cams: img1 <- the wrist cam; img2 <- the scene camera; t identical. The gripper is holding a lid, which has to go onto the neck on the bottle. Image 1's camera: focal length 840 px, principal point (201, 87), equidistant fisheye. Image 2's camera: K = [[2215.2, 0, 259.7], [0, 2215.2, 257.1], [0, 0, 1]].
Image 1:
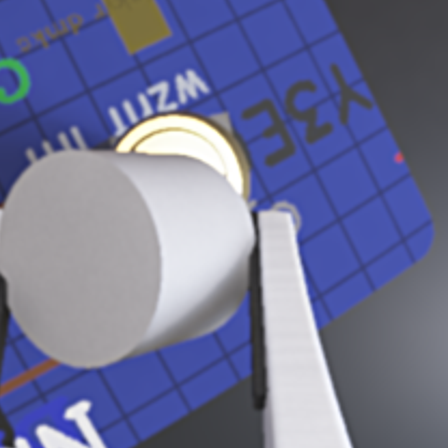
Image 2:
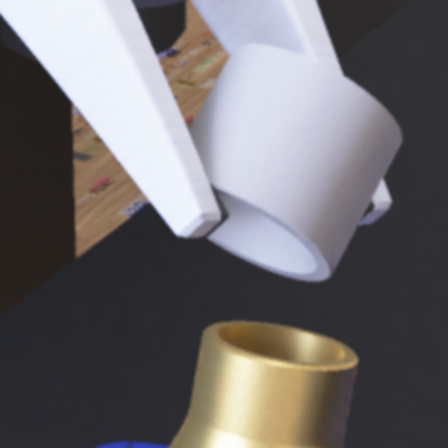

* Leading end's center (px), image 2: (244, 230)
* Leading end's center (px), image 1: (174, 245)
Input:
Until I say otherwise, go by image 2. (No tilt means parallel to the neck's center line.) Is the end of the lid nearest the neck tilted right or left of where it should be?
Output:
left
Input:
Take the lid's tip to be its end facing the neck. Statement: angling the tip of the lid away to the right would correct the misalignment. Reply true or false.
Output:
true
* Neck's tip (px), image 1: (173, 182)
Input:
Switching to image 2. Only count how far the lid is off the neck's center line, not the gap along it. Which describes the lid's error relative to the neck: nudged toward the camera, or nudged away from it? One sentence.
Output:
It's nudged away from the camera.
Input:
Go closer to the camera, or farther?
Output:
Closer.
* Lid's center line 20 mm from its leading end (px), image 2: (305, 118)
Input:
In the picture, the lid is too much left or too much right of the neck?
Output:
Too much left
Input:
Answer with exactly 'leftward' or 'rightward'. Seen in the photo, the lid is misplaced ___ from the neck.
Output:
leftward
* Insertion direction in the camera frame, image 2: [-0.17, 0.96, 0.21]
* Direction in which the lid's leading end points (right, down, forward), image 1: [0.54, 0.07, 0.84]
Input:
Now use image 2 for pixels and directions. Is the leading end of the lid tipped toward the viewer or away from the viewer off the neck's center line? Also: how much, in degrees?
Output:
Toward, 28°
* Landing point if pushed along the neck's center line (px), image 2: (227, 324)
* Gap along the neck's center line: 14.5 mm
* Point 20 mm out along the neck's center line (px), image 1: (169, 181)
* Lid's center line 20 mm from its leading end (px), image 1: (89, 257)
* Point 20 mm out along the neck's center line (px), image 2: (305, 211)
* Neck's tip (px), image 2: (281, 343)
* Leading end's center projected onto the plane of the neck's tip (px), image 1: (176, 239)
